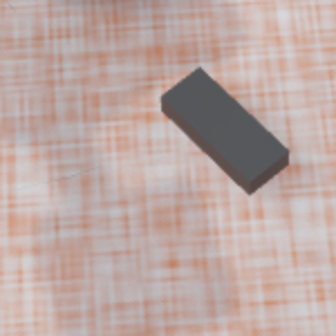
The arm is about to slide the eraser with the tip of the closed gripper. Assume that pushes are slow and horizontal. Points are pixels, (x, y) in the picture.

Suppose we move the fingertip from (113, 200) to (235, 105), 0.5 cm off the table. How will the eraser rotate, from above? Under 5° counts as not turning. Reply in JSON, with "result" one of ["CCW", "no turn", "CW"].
{"result": "CW"}
